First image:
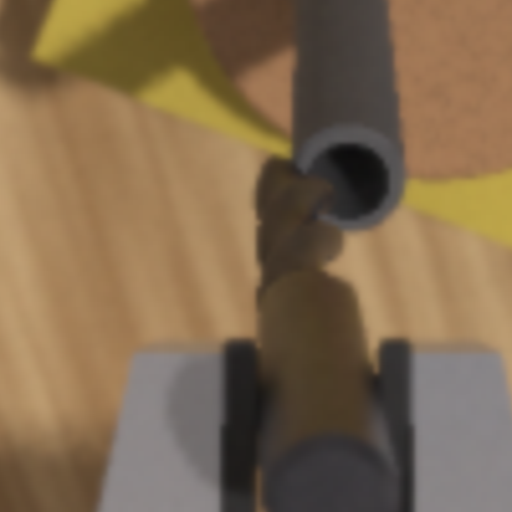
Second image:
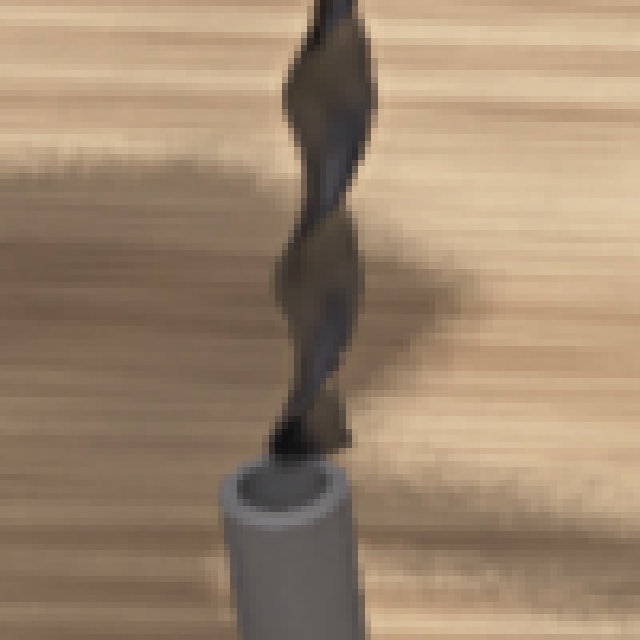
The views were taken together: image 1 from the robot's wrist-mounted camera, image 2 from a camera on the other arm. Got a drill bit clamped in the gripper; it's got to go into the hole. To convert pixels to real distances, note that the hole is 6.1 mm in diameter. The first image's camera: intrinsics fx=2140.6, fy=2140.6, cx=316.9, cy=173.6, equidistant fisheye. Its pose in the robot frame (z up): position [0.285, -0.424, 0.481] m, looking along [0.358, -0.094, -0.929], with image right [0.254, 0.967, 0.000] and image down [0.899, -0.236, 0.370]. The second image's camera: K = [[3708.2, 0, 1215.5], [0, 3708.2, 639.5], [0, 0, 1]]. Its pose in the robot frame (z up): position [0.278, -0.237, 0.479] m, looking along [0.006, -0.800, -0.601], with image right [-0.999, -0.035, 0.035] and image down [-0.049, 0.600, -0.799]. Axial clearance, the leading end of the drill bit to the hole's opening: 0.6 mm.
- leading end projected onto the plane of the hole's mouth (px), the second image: (308, 452)
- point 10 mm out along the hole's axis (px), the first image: (350, 236)
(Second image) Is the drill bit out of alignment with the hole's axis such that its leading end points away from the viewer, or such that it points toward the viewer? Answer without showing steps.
away
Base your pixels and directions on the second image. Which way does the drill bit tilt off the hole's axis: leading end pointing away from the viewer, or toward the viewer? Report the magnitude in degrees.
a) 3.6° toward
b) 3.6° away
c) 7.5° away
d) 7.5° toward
c
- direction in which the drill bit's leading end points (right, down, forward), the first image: [-0.03, -0.19, 0.98]
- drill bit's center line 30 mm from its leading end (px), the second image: (330, 74)
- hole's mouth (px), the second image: (283, 484)
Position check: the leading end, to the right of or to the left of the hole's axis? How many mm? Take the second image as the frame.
right, 1.9 mm
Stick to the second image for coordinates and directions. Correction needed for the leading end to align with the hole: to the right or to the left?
left
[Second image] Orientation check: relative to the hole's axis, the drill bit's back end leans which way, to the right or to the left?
right
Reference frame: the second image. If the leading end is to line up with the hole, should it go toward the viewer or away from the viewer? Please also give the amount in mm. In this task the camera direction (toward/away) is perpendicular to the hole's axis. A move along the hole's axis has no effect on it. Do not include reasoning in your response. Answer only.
toward, 3.5 mm
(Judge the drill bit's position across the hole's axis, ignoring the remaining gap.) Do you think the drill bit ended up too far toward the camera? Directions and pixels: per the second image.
No
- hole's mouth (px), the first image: (348, 181)
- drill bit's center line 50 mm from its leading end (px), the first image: (317, 382)
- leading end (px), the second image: (307, 445)
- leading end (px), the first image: (293, 187)
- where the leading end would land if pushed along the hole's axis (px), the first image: (293, 184)
